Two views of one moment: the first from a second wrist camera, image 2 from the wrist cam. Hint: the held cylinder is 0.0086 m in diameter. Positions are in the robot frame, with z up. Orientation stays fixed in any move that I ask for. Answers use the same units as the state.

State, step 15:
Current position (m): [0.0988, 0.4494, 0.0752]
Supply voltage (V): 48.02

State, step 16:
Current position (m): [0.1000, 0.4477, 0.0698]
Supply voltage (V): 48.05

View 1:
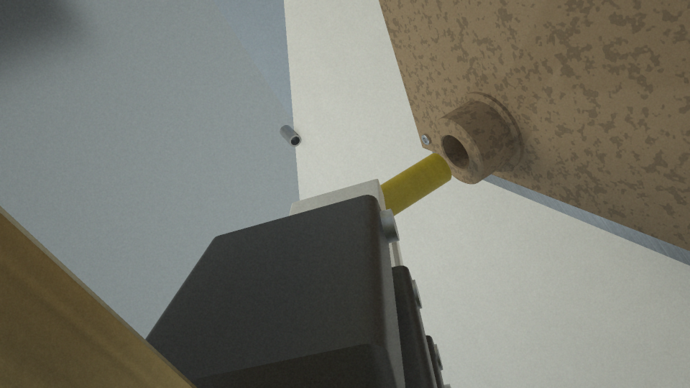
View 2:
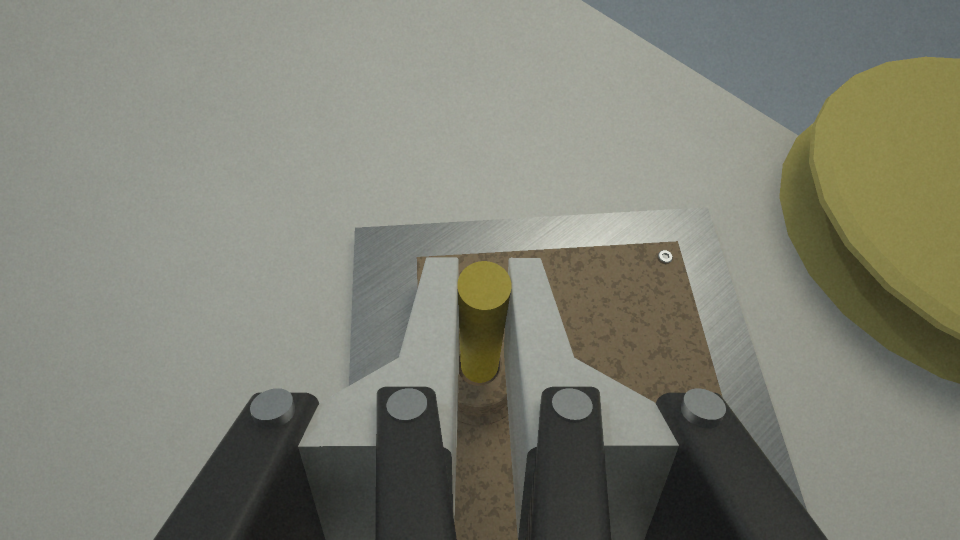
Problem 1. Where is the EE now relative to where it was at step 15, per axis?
[0.0012, -0.0017, -0.0054]
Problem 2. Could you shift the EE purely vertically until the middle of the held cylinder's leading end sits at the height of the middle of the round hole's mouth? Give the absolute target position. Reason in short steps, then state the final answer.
Now at [0.1000, 0.4477, 0.0698]
Move by [0.0000, 0.0000, -0.0068]
x: 0.1000 + 0.0000 = 0.1000
y: 0.4477 + 0.0000 = 0.4477
z: 0.0698 - 0.0068 = 0.0630
=> [0.1000, 0.4477, 0.0630]
